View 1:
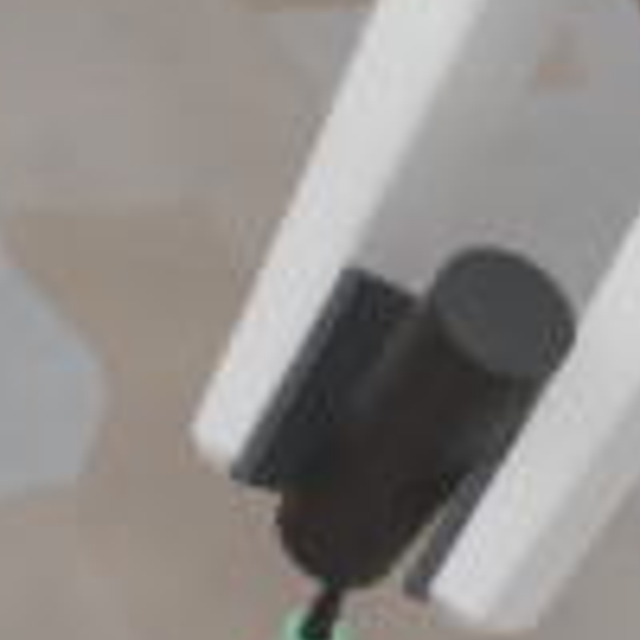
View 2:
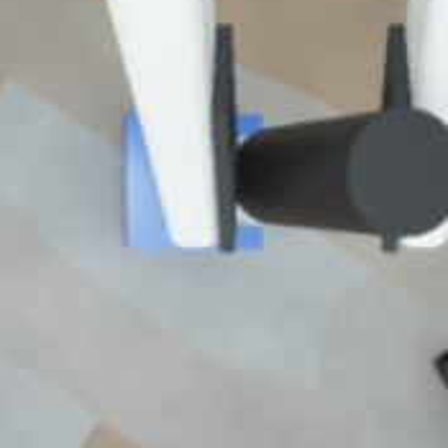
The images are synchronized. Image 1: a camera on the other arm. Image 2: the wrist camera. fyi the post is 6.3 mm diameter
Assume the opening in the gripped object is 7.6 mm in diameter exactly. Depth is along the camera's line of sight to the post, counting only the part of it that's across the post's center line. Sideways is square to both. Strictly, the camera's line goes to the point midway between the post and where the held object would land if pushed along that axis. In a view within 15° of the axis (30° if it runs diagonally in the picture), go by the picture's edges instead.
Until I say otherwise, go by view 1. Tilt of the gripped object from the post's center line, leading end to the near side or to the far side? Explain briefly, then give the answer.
Leading end at (337, 532)
30 mm back along its center line: (479, 346)
If it were straight, that would be at (426, 301)
The difference has a component of 18.2 px to the near side
At about 9.55 px/mm, that's 18.2 / 9.55 = 1.9 mm
Its back end leans asin(1.9 / 30) = 4° that way, so its leading end points to the far side
Answer: Far side

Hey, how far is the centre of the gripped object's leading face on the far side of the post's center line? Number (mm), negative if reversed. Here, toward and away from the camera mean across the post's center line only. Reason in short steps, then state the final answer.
Leading end at (337, 532), post at (341, 571)
Gap along the axis ≈ 3.4 mm
Pushed straight on, it lands at (327, 555)
Its miss has a component of 9.6 px to the far side
Scale that way ≈ 9.22 px/mm
Offset = 9.6 / 9.22 = 1.0 mm
Answer: +1.0

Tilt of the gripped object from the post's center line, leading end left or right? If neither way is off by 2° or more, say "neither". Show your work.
Leading end at (337, 532)
30 mm back along its center line: (479, 346)
If it were straight, that would be at (426, 301)
The difference has a component of 65.3 px right
At about 13.45 px/mm, that's 65.3 / 13.45 = 4.9 mm
Its back end leans asin(4.9 / 30) = 9° that way, so its leading end points left
Answer: Left

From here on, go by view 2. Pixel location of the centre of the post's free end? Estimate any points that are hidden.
(285, 179)

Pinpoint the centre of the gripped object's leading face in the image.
(274, 176)

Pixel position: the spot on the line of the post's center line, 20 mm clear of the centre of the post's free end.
(318, 179)

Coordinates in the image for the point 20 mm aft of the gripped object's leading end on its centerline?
(341, 174)

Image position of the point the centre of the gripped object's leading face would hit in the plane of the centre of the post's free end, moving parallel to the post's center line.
(270, 176)

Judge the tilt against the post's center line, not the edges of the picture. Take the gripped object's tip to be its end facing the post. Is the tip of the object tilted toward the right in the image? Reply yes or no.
no

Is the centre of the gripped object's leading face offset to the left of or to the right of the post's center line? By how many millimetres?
1.8 mm left
